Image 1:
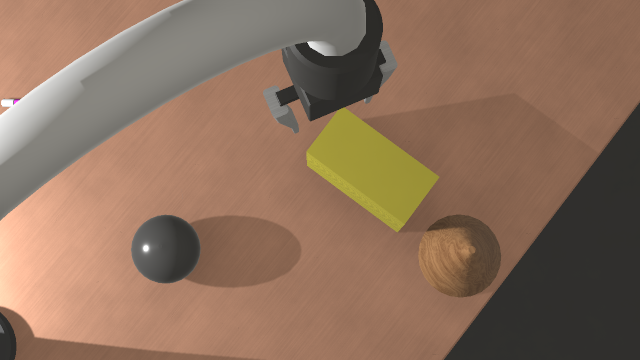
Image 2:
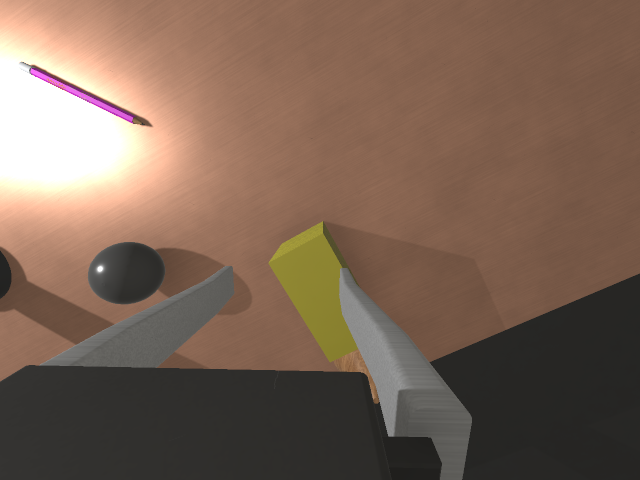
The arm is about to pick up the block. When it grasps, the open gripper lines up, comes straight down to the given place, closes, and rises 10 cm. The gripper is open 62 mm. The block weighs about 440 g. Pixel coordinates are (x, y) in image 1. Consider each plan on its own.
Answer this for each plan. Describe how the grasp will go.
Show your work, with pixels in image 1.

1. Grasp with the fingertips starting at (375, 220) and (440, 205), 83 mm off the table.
Way in: clear.
Between the pads: nothing. They close 6 mm short of it.
Answer: The fingers miss it, and close on air.

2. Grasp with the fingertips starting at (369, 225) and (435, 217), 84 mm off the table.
Way in: clear.
Between the pads: nothing. They close 7 mm short of it.
Answer: The fingers miss it, and close on air.
